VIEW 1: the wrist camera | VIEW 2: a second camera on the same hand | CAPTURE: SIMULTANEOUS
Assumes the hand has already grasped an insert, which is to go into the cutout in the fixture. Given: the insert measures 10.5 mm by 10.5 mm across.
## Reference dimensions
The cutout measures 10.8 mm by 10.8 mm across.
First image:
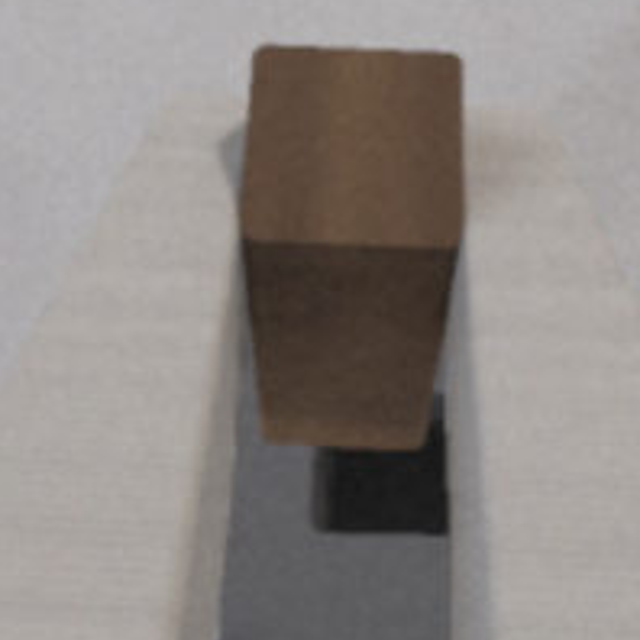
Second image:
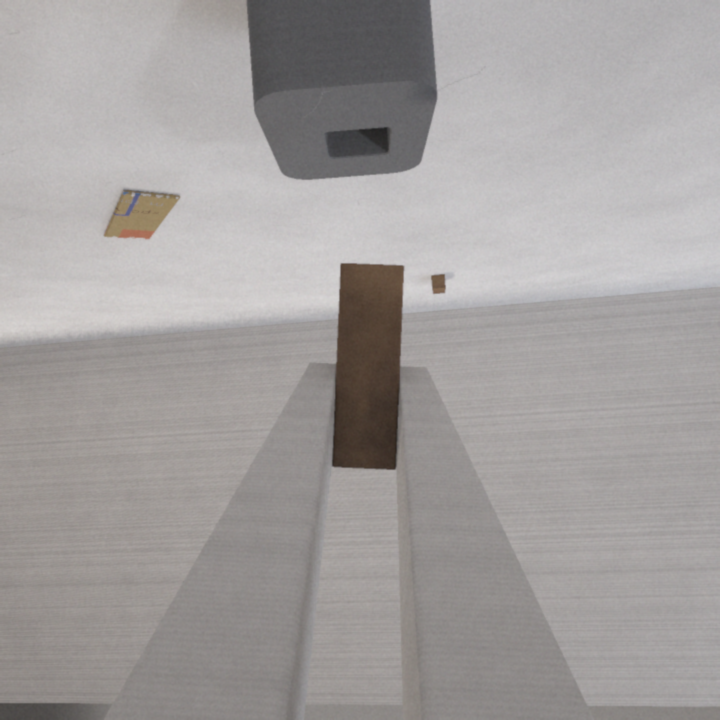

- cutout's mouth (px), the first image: [384, 462]
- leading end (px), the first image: [345, 367]
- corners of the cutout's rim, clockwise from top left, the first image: [316, 392], [456, 393], [455, 535], [310, 532]
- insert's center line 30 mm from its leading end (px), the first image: [353, 170]
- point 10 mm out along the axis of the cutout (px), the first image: [373, 424]
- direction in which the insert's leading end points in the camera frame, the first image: [-0.01, 0.47, 0.88]
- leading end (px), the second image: [372, 269]
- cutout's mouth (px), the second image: [358, 143]
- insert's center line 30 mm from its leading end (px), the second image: [364, 444]
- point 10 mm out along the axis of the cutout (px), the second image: [362, 201]
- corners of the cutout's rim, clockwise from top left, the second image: [324, 132], [391, 127], [388, 154], [329, 158]
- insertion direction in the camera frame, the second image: [-0.07, -1.00, 0.02]
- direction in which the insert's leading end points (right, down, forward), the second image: [0.04, -1.00, 0.00]
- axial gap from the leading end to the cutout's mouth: 21.5 mm
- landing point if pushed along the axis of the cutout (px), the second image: [363, 144]
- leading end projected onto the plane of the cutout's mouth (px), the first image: [374, 456]
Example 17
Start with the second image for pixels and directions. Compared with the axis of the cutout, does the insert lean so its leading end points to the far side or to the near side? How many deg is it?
near side, 1°
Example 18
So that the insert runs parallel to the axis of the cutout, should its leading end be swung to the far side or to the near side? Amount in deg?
far side, 1°
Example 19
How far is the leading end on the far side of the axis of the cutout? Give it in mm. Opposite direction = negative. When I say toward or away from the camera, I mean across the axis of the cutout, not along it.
0.5
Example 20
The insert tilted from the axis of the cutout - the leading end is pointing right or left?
right
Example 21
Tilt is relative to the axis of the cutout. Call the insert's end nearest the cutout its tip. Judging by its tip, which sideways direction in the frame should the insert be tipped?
Left
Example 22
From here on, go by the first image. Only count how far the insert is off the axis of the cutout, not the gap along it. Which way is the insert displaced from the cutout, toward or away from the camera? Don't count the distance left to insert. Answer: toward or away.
away
